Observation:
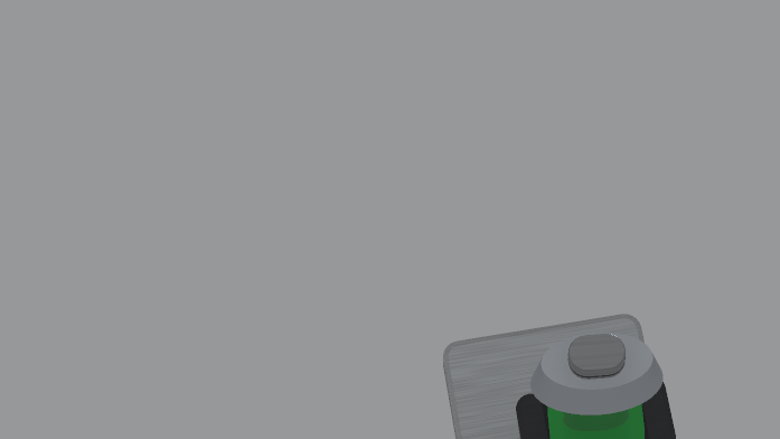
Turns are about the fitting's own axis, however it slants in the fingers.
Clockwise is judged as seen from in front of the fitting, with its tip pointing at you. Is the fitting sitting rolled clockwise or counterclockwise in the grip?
Clockwise

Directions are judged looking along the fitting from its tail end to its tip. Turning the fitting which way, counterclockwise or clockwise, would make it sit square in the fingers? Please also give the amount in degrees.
5° clockwise

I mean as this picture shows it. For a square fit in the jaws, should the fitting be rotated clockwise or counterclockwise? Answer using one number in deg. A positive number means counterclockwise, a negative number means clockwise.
5
